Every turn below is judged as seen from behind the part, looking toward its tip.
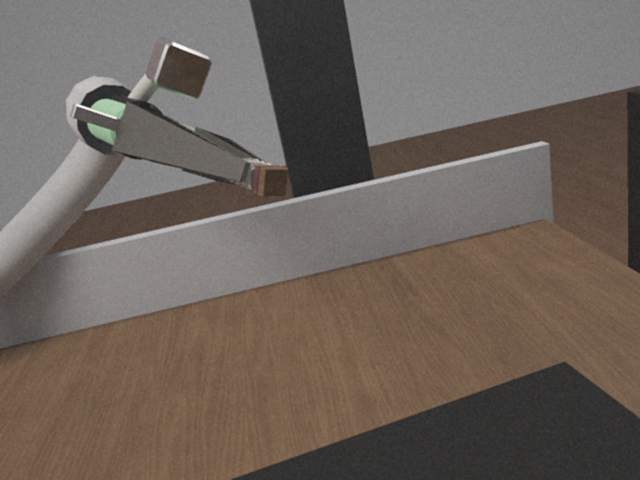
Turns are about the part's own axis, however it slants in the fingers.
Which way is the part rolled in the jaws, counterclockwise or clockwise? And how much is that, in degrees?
Clockwise, 16°
